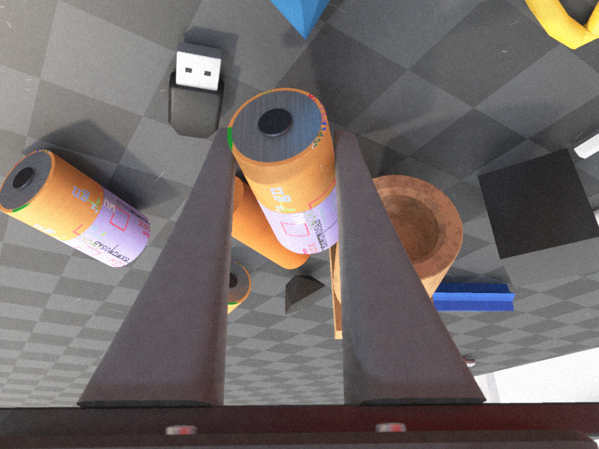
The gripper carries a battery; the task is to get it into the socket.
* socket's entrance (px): [400, 224]
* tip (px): [310, 220]
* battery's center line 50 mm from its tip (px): [275, 124]
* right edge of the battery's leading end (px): [347, 223]
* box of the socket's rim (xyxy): [361, 191, 440, 259]
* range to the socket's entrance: 16.6 cm
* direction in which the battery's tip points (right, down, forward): [0.19, 0.48, 0.86]
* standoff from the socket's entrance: 4 mm
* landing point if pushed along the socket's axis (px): [310, 225]

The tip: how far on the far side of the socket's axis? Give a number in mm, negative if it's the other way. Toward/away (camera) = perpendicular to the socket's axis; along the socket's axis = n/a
-7

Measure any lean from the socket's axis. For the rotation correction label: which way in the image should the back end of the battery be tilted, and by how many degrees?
Right, 9°

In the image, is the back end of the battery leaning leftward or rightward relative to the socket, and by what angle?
Leftward, 9°

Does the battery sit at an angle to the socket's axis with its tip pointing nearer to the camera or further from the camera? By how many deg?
further, 2 deg
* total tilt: 10 deg
